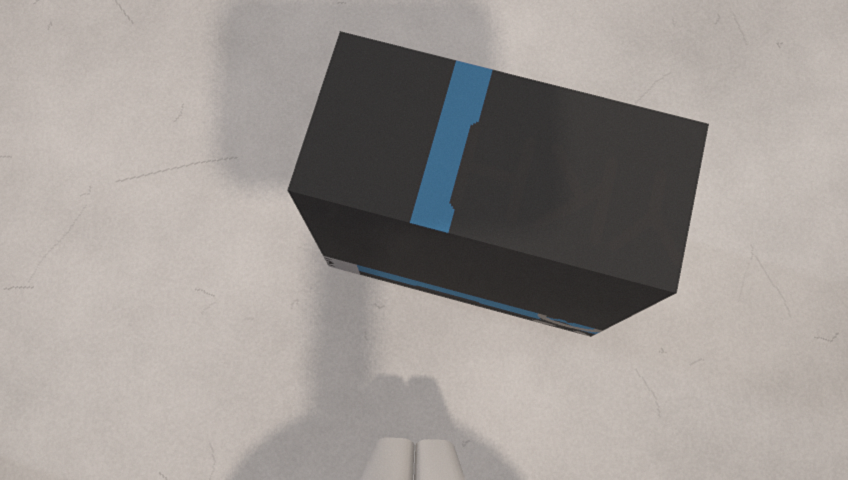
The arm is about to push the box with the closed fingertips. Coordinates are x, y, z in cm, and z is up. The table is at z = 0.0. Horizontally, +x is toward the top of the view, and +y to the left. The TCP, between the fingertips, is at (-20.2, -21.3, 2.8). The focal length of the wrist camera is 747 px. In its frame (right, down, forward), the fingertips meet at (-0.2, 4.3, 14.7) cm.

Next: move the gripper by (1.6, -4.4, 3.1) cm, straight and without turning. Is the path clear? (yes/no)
yes
